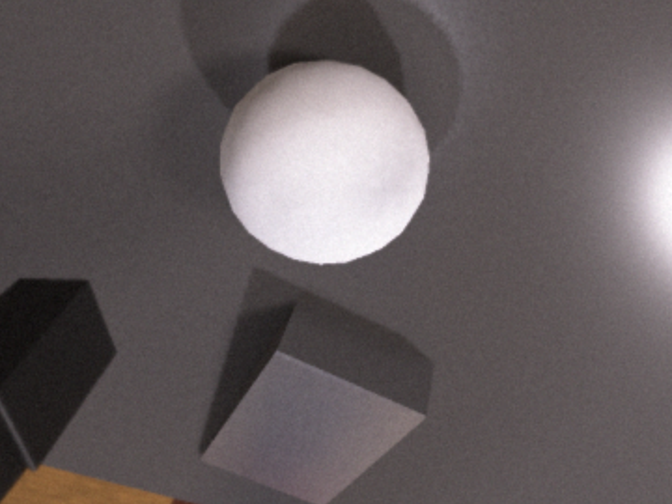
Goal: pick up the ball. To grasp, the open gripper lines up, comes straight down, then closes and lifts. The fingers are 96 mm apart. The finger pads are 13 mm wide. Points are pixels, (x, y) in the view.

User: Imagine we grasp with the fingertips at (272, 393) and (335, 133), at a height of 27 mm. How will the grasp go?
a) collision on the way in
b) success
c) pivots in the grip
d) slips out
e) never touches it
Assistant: a
